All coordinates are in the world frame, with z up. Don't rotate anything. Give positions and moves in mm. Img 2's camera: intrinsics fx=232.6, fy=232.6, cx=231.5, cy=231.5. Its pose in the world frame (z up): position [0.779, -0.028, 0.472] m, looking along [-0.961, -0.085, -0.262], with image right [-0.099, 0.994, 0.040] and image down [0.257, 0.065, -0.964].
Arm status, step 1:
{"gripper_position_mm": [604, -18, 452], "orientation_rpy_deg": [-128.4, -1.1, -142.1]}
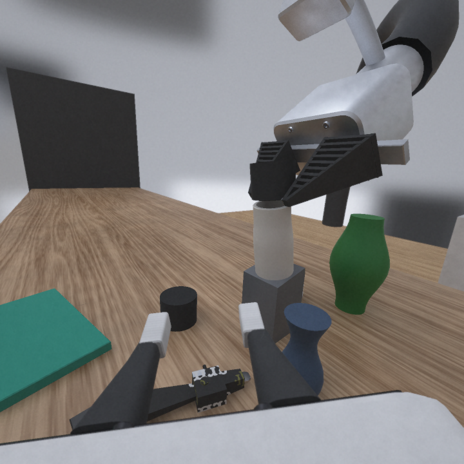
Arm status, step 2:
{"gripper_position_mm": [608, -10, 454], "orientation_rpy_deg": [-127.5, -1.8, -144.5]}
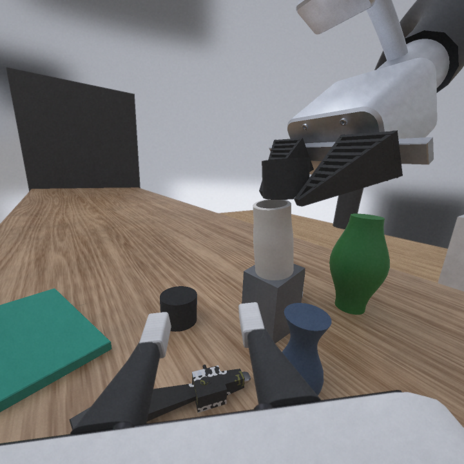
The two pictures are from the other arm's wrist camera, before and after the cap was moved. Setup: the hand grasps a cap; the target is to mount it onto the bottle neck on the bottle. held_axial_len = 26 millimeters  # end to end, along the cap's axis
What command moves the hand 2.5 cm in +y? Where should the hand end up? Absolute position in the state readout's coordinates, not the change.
[608, 15, 454]
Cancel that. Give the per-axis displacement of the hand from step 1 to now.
[4, 8, 2]
